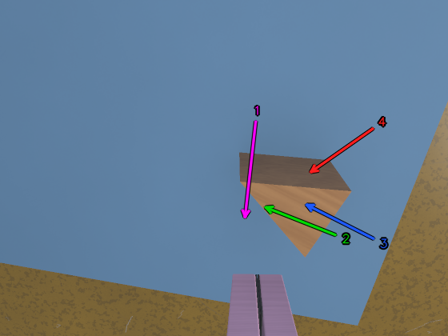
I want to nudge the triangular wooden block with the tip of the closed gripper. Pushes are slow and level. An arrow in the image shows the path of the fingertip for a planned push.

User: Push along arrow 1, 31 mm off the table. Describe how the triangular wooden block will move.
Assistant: It slides, and turns counterclockwise by about 60° (seen from above).
